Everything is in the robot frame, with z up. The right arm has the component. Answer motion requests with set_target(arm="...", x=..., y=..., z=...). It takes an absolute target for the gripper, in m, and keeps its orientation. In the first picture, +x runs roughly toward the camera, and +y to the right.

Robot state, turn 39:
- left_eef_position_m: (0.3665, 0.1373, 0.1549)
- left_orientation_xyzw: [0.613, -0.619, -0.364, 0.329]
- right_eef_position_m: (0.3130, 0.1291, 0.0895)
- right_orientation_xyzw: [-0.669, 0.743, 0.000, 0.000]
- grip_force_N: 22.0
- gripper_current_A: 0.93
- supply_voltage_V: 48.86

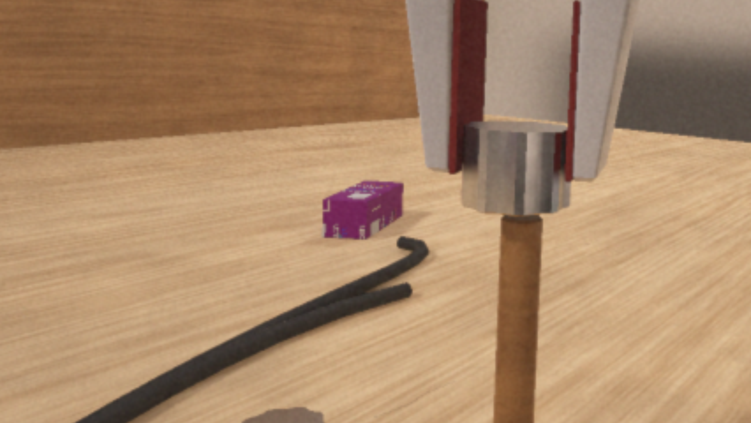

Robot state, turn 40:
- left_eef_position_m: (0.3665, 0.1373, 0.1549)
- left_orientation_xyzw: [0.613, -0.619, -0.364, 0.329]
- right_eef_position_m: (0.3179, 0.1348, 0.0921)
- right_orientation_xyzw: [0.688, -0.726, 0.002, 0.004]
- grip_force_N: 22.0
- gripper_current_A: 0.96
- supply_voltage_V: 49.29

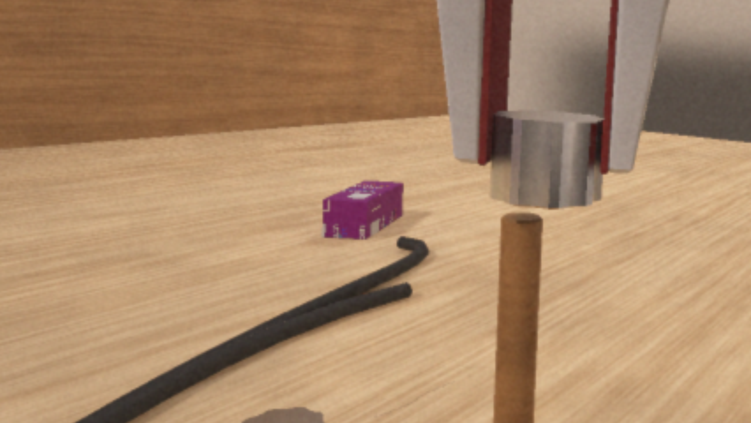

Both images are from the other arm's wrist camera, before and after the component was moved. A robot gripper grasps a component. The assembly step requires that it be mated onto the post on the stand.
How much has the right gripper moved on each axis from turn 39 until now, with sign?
(0.0049, 0.0057, 0.0026)
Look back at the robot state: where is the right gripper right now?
(0.3179, 0.1348, 0.0921)
